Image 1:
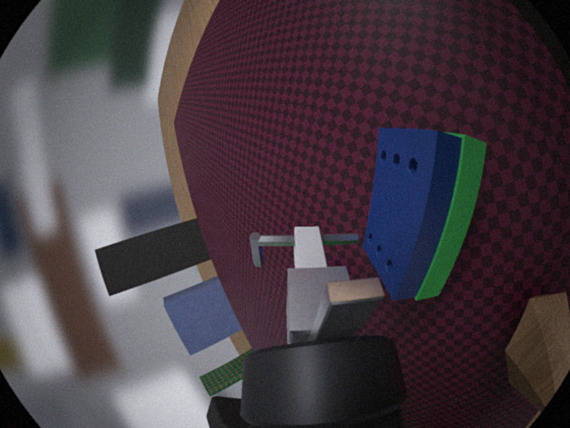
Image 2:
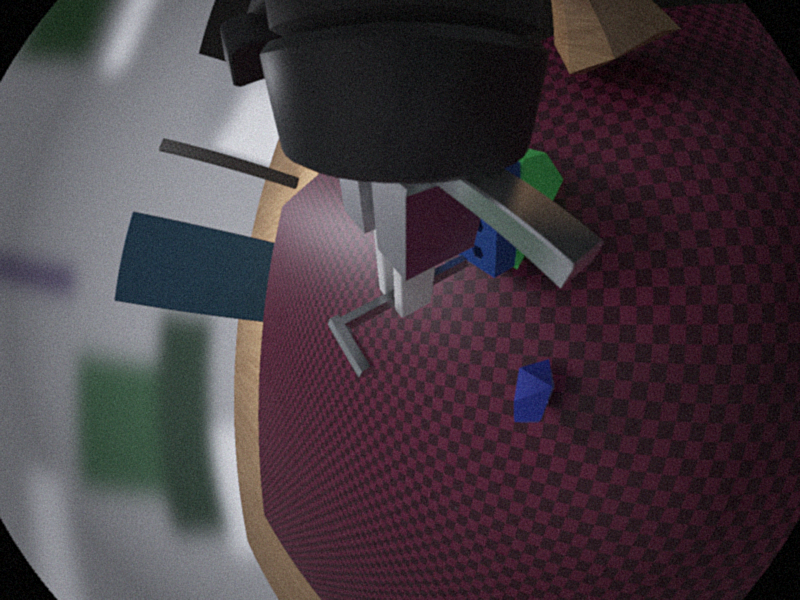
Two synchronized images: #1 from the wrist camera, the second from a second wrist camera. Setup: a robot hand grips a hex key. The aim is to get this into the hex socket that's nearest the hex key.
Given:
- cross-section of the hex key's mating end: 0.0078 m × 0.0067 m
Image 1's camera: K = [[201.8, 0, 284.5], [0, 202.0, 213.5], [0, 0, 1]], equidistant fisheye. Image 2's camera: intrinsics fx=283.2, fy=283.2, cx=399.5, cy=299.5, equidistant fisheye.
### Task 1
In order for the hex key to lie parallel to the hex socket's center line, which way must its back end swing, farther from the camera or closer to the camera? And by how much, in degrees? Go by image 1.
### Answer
farther, 1°

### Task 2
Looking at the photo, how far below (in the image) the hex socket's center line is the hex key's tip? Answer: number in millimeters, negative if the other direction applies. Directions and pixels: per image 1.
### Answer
-0.3

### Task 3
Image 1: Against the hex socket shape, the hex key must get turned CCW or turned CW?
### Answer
CCW

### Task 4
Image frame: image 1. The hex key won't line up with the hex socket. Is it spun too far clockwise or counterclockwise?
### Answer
It's spun 15° too far clockwise.

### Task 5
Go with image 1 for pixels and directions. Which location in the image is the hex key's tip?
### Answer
x=357, y=238

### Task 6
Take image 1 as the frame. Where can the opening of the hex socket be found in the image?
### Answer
x=370, y=238

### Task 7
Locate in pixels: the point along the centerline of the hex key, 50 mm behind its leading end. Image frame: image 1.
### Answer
x=285, y=240

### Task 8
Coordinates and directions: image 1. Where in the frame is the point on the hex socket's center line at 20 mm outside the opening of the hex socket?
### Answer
x=343, y=239

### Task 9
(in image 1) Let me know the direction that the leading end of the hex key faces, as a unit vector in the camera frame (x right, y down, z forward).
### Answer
[1.00, -0.01, 0.02]

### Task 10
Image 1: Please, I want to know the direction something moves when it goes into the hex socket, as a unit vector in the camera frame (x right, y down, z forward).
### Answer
[1.00, 0.01, 0.00]

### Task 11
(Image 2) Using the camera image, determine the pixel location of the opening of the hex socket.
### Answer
x=477, y=252

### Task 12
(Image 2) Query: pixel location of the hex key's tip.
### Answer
x=464, y=261

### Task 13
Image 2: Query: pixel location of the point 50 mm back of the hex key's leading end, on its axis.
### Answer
x=378, y=305

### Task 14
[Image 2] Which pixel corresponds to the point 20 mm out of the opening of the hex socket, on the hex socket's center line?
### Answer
x=448, y=268

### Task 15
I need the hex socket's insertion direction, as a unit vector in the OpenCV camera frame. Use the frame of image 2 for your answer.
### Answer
[0.84, -0.46, 0.29]

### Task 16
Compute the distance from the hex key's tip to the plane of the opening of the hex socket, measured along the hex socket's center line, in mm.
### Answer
9.6 mm

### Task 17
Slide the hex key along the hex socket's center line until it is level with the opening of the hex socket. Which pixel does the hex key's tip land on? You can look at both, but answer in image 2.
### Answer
x=477, y=253

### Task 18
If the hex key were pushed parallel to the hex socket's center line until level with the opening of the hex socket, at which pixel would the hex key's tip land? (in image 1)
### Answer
x=369, y=238
